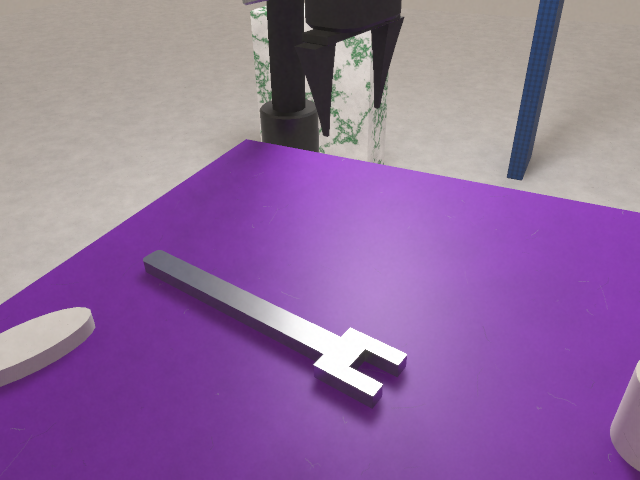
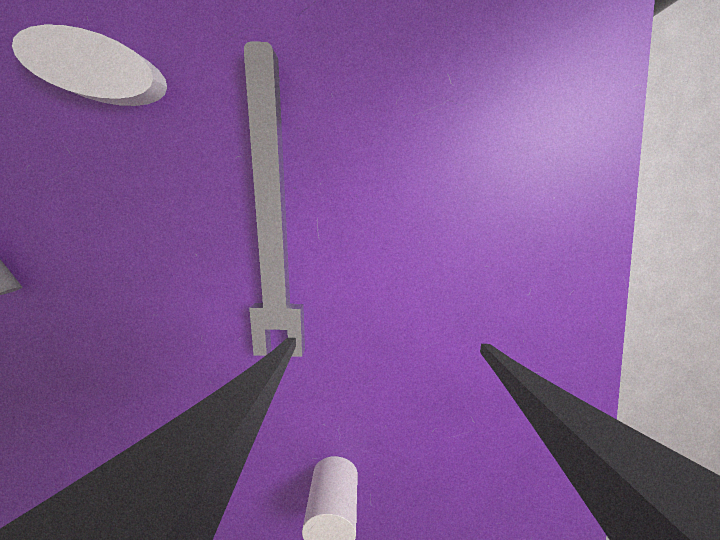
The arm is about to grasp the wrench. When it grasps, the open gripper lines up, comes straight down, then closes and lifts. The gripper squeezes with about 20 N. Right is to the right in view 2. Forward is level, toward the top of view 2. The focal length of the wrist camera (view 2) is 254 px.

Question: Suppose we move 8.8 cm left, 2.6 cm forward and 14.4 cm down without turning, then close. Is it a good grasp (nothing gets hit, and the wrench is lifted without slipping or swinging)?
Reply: Yes.
